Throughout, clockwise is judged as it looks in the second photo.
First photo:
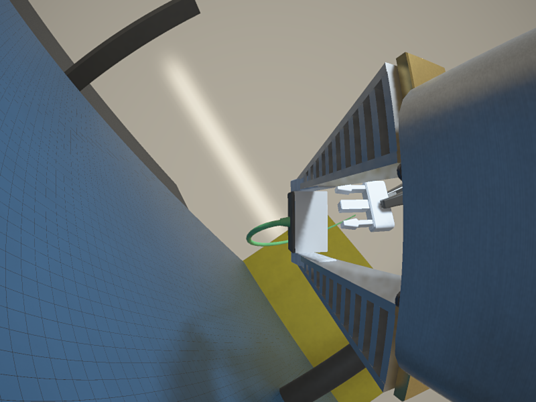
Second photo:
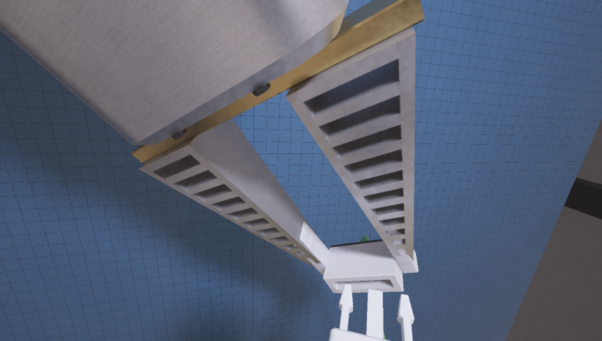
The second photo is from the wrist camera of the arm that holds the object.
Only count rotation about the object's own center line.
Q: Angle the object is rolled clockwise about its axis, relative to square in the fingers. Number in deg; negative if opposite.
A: 27
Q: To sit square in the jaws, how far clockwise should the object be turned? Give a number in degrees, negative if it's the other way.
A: -27
